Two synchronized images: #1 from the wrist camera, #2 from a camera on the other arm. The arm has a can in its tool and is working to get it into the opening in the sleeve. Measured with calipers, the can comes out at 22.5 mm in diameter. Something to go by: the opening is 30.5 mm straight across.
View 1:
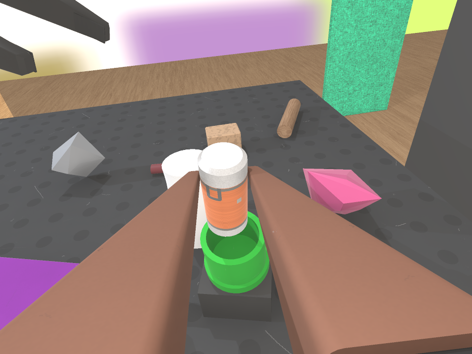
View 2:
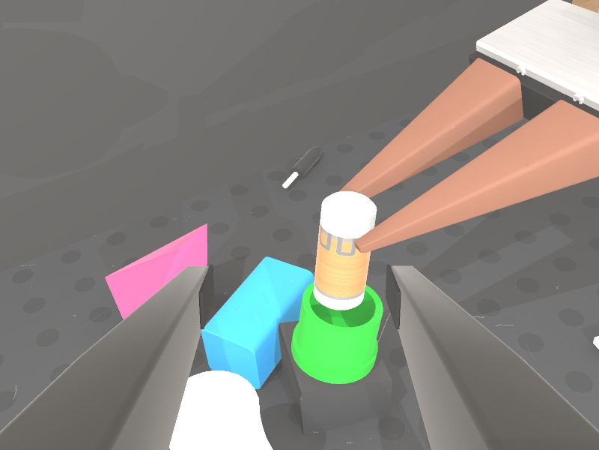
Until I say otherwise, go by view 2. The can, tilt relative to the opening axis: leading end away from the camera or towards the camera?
towards
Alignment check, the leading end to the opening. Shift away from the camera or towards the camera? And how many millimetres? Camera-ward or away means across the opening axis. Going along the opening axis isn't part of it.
away, 4.0 mm
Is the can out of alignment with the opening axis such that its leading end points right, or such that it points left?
right
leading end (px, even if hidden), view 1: x=227, y=221
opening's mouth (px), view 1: x=232, y=234
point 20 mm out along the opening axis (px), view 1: x=228, y=213
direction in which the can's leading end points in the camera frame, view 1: [0.02, 0.72, 0.70]
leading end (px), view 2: x=338, y=296
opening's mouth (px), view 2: x=342, y=303
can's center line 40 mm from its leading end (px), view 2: x=347, y=221
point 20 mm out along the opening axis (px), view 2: x=349, y=269
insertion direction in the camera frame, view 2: [-0.11, 0.81, 0.58]
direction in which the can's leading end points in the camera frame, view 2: [-0.06, 0.84, 0.54]
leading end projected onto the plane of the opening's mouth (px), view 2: x=336, y=308
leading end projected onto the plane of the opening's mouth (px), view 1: x=228, y=228
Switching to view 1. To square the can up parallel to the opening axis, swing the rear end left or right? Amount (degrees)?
left, 4°
